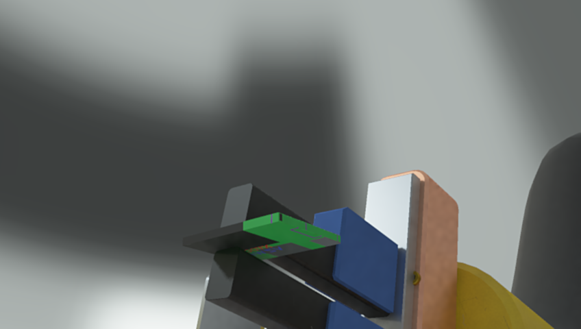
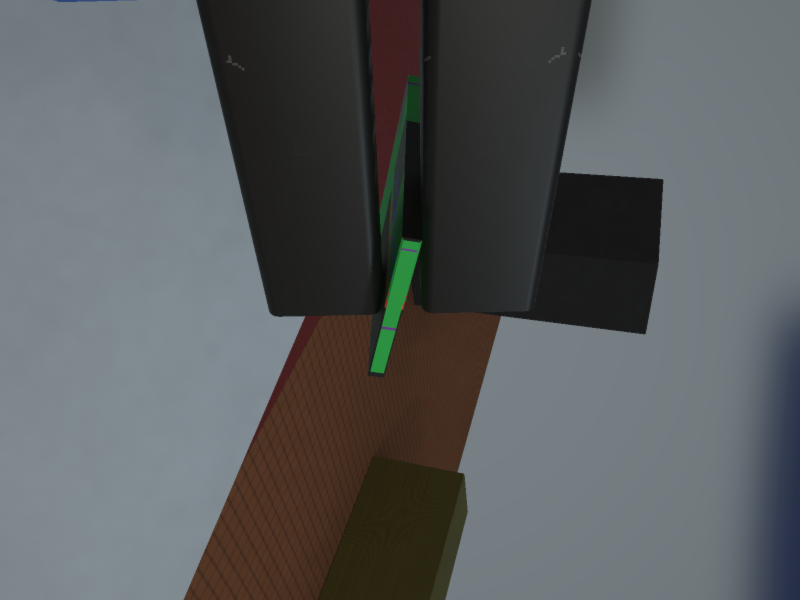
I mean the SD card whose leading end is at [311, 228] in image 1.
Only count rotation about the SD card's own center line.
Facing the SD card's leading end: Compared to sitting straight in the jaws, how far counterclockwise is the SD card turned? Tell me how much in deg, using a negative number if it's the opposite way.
+11

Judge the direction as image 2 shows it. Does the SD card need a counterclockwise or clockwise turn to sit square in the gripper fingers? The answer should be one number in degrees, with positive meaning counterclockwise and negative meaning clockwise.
+11

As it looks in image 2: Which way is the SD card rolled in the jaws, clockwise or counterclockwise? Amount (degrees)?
11° clockwise
